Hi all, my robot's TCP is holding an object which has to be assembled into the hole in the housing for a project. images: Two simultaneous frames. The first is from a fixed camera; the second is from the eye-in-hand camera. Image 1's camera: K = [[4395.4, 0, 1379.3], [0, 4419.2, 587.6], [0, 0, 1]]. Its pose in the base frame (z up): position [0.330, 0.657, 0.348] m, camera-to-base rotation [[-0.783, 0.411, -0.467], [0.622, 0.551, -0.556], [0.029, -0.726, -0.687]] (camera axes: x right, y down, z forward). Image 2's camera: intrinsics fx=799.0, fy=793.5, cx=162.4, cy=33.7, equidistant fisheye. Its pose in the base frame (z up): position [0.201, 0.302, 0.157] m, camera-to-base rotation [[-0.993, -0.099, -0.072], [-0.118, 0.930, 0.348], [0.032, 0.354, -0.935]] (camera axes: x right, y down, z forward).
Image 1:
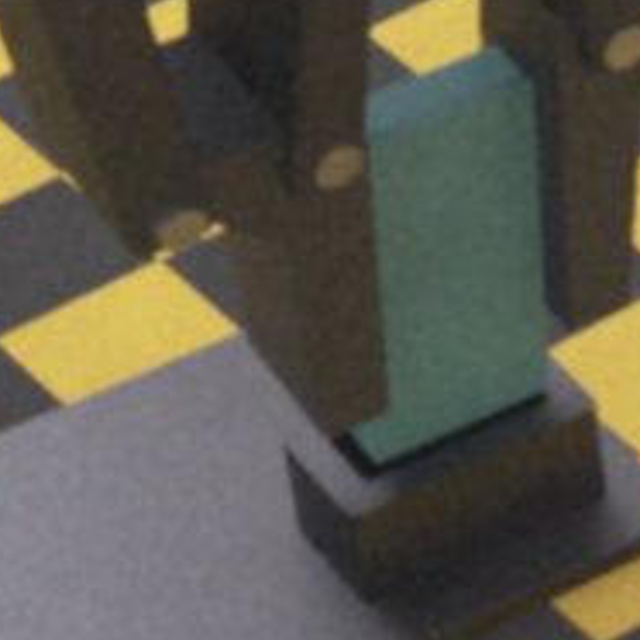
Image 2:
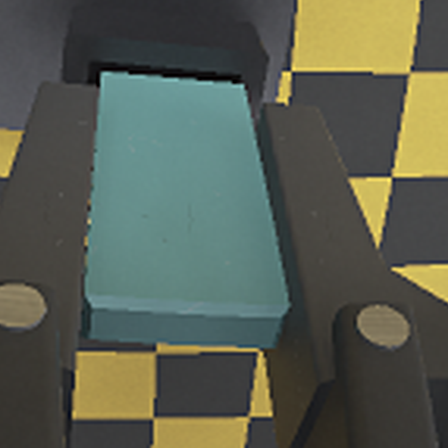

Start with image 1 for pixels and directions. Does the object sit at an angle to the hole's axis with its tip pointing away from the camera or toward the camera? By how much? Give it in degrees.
away, 6°
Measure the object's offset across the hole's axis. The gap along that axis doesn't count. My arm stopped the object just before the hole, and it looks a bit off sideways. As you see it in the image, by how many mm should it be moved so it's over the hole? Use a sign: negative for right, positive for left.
+0.9 mm
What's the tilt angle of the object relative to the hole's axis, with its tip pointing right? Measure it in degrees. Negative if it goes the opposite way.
-3
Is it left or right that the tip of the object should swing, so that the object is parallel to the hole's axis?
right
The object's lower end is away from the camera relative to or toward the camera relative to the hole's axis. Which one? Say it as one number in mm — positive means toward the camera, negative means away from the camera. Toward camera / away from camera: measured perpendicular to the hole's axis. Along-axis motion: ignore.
-0.6
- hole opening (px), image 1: (439, 420)
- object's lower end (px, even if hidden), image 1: (447, 411)
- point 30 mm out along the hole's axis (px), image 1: (402, 180)
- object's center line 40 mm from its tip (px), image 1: (425, 111)
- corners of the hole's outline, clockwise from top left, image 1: (327, 441), (511, 358), (551, 399), (366, 483)
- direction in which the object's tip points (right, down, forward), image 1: [-0.11, 0.66, 0.74]
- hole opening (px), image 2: (162, 93)
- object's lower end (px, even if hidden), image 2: (170, 94)
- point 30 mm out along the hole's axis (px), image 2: (171, 214)
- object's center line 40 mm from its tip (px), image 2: (183, 311)
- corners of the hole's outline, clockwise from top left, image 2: (88, 60), (241, 74), (232, 124), (84, 111)
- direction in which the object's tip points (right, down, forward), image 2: [-0.02, -0.46, 0.89]
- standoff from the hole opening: 0.5 mm
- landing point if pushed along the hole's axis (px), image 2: (170, 92)
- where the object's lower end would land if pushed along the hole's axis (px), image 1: (448, 415)
